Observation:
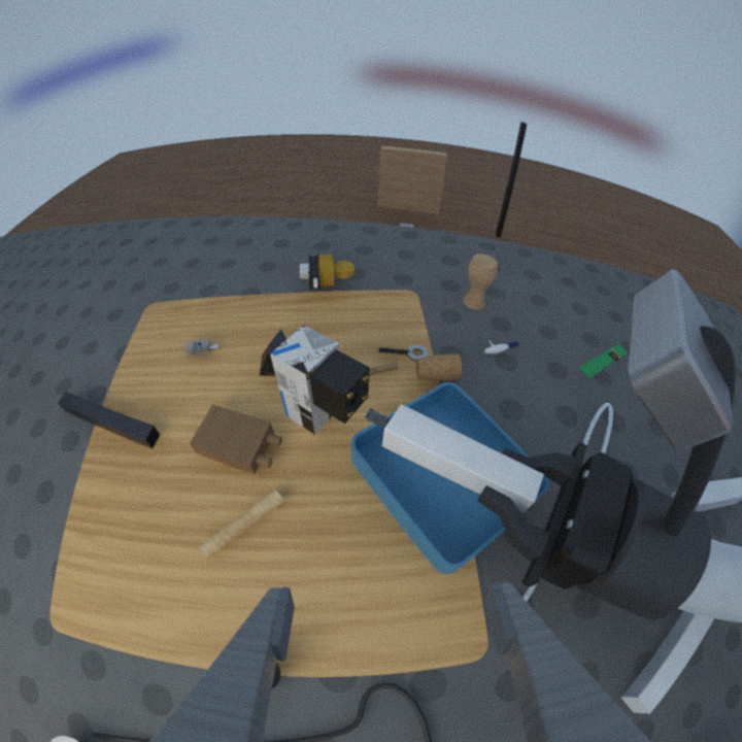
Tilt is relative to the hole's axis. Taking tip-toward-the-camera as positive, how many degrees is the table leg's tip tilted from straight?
2 degrees
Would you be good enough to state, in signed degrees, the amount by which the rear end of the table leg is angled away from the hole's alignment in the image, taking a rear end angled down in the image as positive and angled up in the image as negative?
-3°
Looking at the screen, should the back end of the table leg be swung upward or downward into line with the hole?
downward
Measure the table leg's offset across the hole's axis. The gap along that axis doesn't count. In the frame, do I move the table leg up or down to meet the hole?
up
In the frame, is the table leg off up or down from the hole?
down
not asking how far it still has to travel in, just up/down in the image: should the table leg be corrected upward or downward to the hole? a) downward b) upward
b
